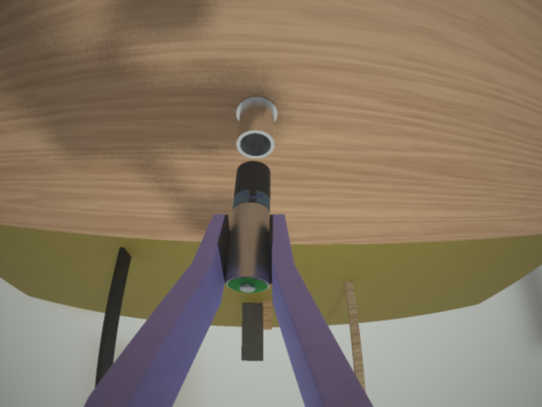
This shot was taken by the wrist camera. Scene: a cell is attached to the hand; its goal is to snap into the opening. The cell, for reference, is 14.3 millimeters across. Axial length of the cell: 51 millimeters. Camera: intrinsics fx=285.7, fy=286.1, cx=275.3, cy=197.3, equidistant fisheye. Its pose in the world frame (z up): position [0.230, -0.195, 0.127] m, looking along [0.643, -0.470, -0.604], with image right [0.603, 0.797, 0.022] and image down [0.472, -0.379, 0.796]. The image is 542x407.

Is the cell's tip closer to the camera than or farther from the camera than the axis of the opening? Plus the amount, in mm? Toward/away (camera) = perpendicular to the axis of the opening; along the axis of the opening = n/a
3 mm closer
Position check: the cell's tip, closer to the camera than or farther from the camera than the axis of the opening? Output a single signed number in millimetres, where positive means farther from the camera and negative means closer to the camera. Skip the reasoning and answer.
-3
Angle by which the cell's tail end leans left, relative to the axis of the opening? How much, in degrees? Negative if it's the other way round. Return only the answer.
1
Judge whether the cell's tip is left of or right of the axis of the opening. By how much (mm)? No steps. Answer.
0 mm
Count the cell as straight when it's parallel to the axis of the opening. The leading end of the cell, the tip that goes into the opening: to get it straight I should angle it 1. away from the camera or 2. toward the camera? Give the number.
2
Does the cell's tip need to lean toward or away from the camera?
It needs to lean toward the camera.
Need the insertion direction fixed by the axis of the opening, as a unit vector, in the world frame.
[0.00, 0.00, -1.00]
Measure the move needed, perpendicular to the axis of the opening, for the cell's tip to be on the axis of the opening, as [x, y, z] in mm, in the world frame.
[2.3, -1.6, 0.0]
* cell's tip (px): (253,172)
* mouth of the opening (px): (255,145)
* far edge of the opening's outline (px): (254,156)
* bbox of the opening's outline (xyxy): [240, 133, 270, 156]
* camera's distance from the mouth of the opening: 13.7 cm
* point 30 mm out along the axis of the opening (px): (253,195)
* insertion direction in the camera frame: [-0.02, -0.80, 0.60]
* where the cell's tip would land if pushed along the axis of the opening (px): (254,140)
